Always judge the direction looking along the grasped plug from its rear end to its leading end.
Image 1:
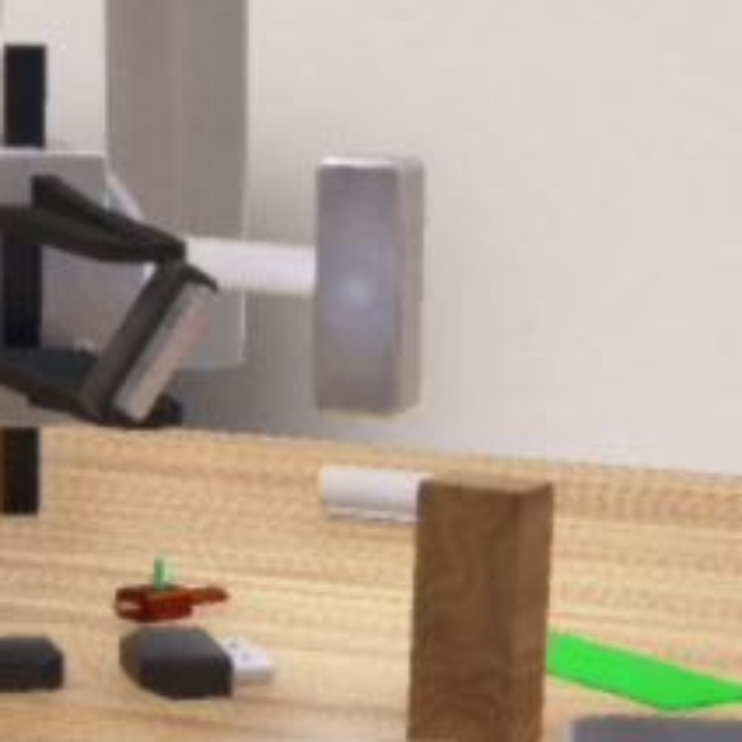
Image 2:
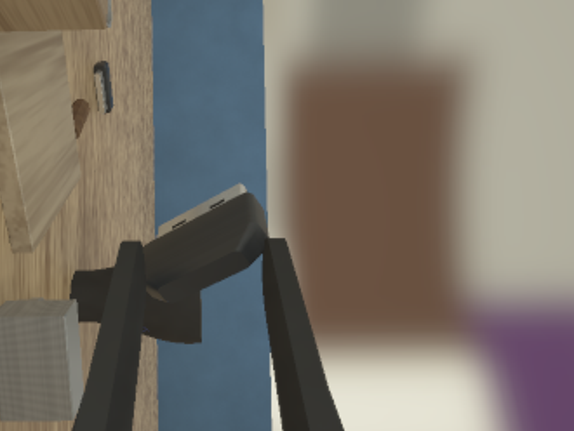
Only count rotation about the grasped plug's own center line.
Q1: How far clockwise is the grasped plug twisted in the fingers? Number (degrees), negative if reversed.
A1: -32
